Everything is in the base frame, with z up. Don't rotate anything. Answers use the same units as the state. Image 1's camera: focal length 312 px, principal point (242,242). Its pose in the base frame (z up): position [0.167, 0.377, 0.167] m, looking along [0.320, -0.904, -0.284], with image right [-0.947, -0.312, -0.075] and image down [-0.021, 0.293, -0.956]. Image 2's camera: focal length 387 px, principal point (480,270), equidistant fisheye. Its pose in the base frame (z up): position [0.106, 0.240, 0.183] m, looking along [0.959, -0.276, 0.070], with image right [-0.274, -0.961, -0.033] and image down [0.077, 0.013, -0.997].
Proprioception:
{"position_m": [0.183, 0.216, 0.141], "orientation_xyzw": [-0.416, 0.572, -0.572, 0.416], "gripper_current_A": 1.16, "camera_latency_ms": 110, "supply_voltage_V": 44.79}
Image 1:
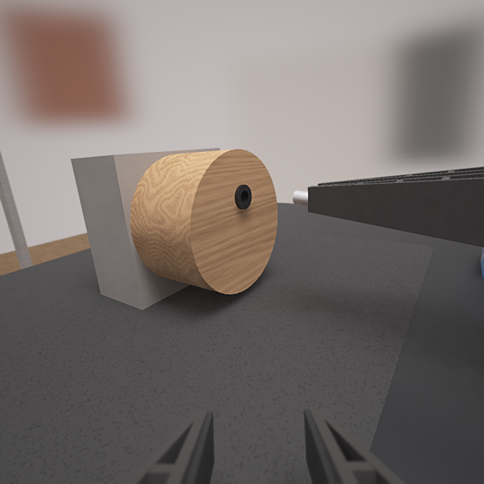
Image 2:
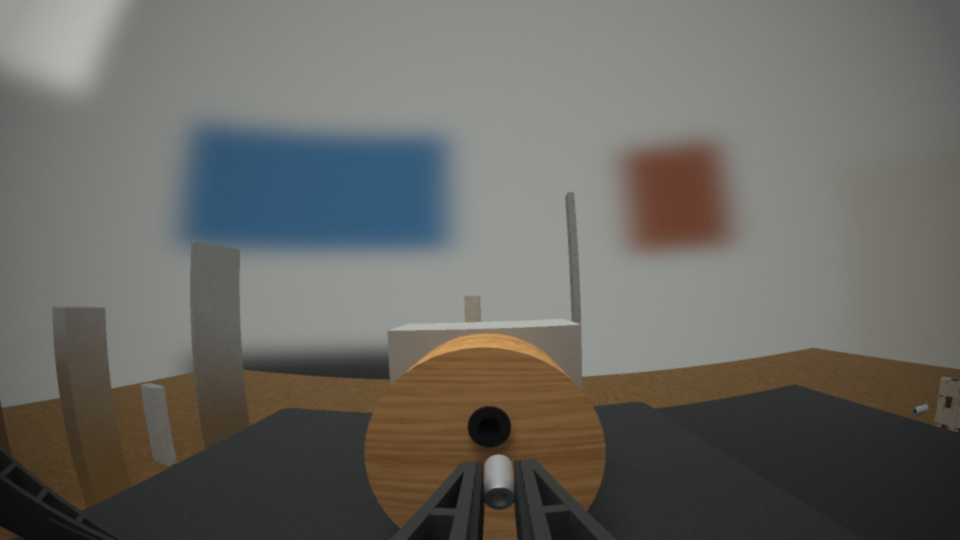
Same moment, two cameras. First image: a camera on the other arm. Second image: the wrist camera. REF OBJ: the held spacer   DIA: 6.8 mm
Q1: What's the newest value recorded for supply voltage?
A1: 44.79 V

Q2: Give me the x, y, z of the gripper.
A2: [0.183, 0.216, 0.141]

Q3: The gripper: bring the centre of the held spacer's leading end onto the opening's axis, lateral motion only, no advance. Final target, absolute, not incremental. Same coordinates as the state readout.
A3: [0.184, 0.219, 0.141]
